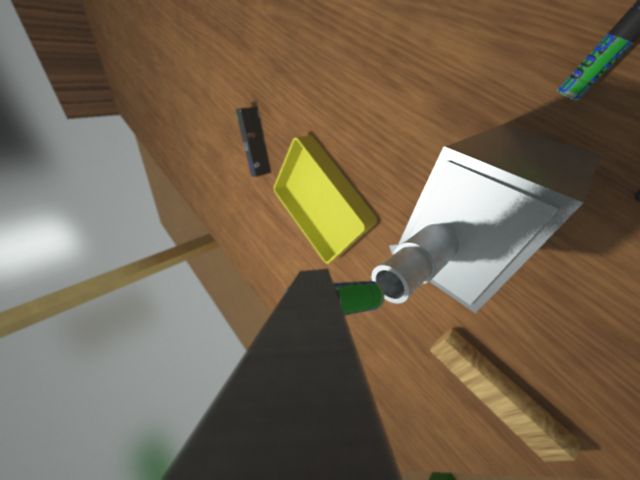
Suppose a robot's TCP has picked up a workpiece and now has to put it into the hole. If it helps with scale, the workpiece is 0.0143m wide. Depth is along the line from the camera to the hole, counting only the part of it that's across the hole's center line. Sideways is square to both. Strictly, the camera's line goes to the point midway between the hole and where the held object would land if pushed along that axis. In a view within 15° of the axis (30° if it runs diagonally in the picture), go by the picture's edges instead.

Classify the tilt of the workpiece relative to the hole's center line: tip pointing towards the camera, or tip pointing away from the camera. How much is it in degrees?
Away, 20 degrees
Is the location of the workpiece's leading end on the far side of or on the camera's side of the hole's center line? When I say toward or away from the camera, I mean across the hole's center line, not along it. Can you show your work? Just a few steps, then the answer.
Tip at (372, 295), hole at (389, 284)
Gap along the axis ≈ 12.0 mm
Pushed straight in, it lands at (386, 283)
Its miss has a component of 1.7 px away from the camera
Scale that way ≈ 1.31 px/mm
Offset = 1.7 / 1.31 = 1.3 mm
Answer: Far side
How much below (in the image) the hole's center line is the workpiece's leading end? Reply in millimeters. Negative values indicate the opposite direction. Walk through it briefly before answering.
Tip at (372, 295), hole at (389, 284)
Gap along the axis ≈ 12.0 mm
Pushed straight in, it lands at (386, 283)
Its miss has a component of 3.0 px up in the image
Scale that way ≈ 2.0 px/mm
Offset = 3.0 / 2.0 = 1.5 mm
Answer: -1.5
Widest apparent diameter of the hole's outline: 34 px
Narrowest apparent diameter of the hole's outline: 22 px
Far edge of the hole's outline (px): (381, 291)
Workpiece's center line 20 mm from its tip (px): (346, 298)
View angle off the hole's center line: 47 degrees
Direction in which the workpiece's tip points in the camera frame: [0.73, 0.07, 0.68]
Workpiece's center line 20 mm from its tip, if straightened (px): (346, 317)
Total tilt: 27 degrees
